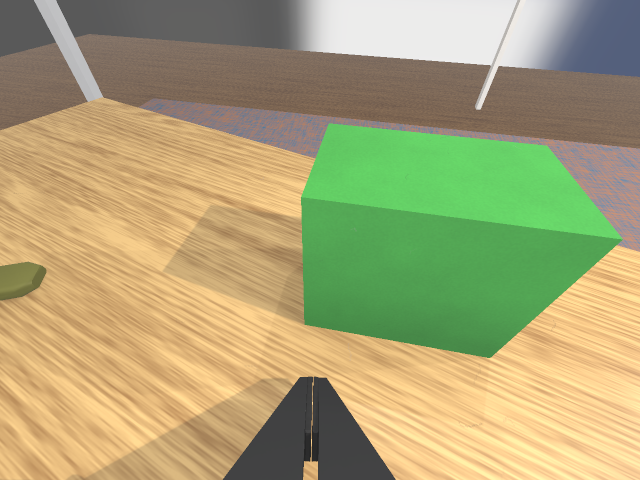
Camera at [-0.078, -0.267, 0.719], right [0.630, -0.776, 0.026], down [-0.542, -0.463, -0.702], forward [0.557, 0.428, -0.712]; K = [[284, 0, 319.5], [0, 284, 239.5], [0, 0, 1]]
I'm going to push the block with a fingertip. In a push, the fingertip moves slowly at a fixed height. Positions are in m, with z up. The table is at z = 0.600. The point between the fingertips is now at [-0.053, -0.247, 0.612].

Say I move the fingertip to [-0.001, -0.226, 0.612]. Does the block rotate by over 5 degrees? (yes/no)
yes

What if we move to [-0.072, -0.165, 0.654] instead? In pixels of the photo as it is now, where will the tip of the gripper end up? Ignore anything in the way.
[85, 224]

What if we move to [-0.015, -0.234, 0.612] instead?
[344, 297]

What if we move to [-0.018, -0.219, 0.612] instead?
[316, 283]

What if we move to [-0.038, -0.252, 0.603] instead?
[346, 372]

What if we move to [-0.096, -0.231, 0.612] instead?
[176, 473]

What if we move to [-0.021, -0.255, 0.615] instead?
[381, 333]
